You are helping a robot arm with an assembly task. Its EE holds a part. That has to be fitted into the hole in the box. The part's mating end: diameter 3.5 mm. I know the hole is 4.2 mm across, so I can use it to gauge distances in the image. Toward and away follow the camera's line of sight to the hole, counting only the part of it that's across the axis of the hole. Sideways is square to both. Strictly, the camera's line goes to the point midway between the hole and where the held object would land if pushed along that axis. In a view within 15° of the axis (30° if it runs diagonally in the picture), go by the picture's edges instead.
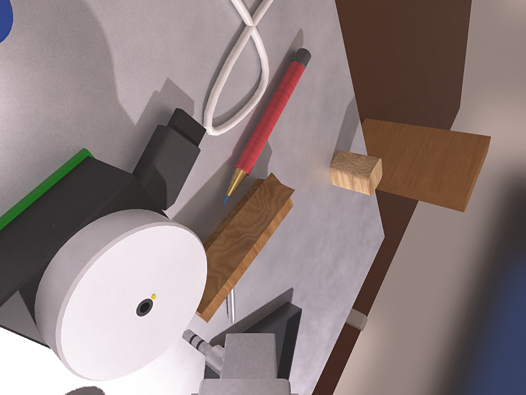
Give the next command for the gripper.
Shift the part 1.6 mm down in the image and 2.5 mm away from the camera. Then guide it straight in.
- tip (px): (185,333)
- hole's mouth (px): (144,307)
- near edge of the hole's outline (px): (141,305)
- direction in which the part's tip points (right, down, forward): [-0.77, -0.26, 0.58]
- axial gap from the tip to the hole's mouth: 24.6 mm
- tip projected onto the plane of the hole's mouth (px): (144,301)
